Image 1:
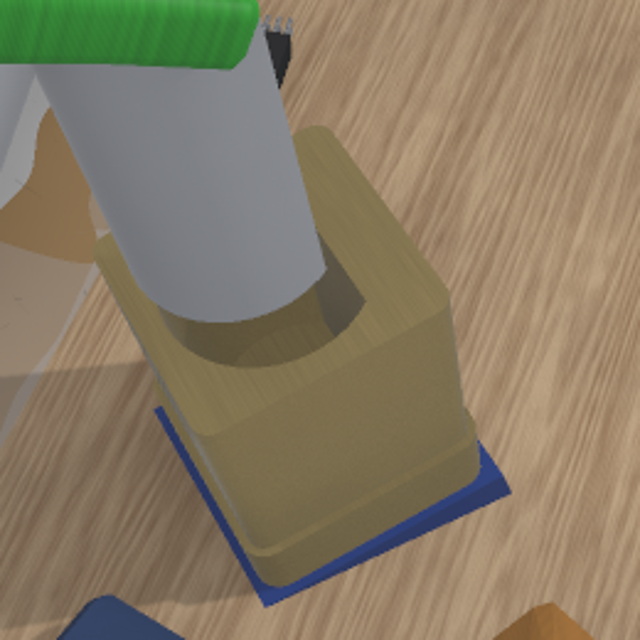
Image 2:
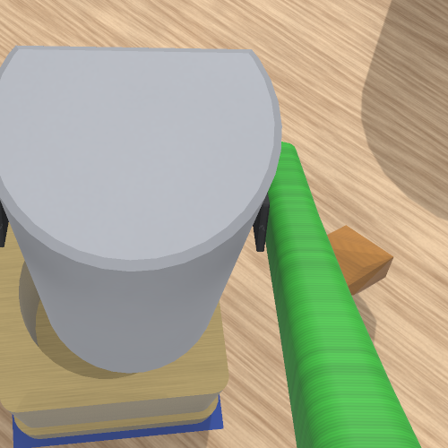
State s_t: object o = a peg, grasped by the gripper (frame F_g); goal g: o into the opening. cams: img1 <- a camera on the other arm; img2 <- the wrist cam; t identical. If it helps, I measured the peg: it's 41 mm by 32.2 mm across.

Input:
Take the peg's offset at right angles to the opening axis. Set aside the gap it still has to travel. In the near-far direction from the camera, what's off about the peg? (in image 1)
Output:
It's too near the camera.

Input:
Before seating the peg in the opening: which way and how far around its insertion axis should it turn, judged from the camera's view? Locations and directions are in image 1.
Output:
counterclockwise 6°

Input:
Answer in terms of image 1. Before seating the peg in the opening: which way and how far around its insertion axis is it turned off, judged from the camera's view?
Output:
clockwise 6°

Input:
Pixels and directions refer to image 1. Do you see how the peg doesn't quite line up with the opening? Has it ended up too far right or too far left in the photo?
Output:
It's ended up too far left.

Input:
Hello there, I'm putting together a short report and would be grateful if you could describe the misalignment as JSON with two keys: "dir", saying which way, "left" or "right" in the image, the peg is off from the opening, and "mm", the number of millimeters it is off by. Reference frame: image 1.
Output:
{"dir": "left", "mm": 2.7}
